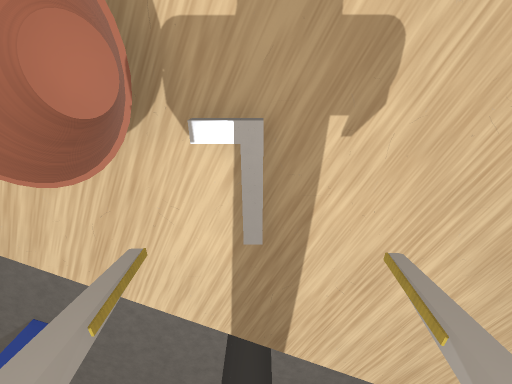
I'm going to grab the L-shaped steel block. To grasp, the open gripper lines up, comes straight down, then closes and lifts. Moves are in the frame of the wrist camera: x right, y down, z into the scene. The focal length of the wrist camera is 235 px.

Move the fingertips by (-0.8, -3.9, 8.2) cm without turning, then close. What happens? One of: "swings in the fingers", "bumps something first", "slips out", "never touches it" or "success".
never touches it

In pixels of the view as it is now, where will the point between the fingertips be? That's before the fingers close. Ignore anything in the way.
(250, 176)

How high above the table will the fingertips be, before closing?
1.6 cm

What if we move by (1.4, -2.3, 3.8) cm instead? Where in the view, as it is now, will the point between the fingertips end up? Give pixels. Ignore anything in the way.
(285, 198)

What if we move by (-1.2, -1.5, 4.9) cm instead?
(243, 210)

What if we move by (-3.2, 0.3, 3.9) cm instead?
(209, 241)

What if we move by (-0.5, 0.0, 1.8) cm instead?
(253, 245)

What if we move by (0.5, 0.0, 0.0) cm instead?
(275, 253)

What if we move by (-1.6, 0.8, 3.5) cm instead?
(234, 251)
